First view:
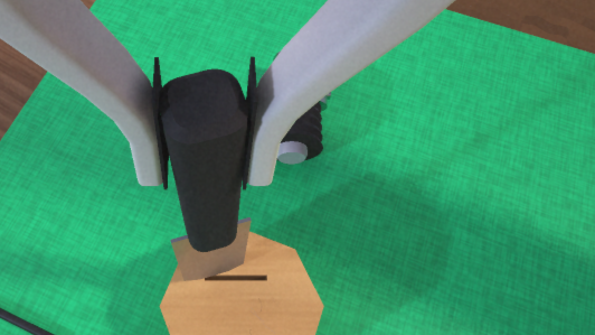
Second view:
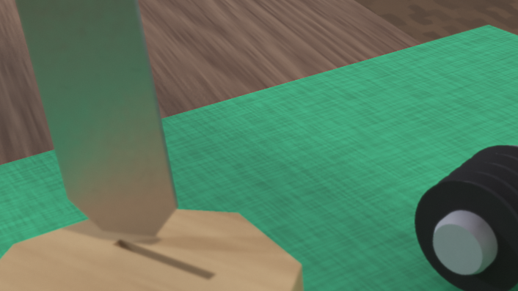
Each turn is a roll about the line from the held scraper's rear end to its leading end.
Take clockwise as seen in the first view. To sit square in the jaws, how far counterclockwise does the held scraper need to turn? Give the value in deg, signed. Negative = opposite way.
-16
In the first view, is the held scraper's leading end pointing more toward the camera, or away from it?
away
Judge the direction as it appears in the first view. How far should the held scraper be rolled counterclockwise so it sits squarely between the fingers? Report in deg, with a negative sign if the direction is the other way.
-16
